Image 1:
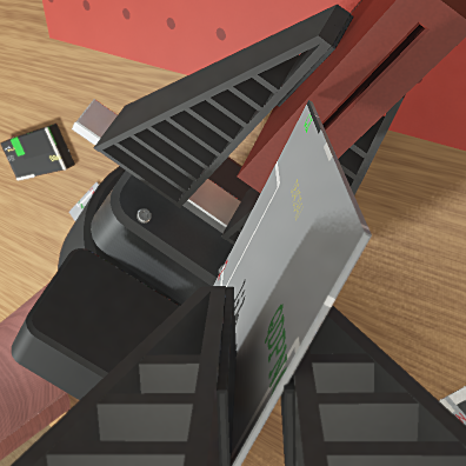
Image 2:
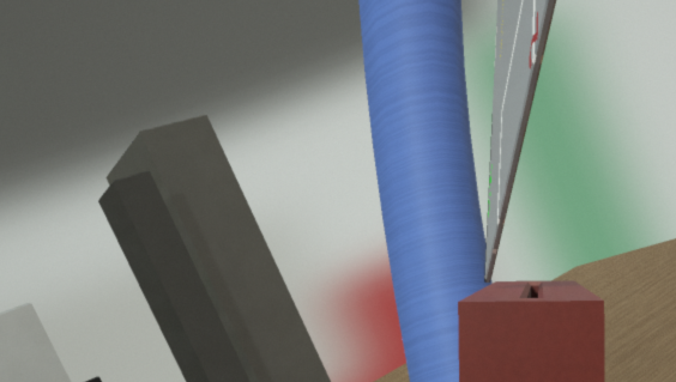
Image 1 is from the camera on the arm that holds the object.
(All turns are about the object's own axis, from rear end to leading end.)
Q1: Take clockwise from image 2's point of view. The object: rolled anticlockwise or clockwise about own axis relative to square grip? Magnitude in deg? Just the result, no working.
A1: 27° anticlockwise

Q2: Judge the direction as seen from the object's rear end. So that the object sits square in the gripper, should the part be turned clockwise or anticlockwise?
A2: anticlockwise

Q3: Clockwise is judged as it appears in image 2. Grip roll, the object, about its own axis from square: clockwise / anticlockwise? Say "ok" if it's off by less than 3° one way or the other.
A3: anticlockwise
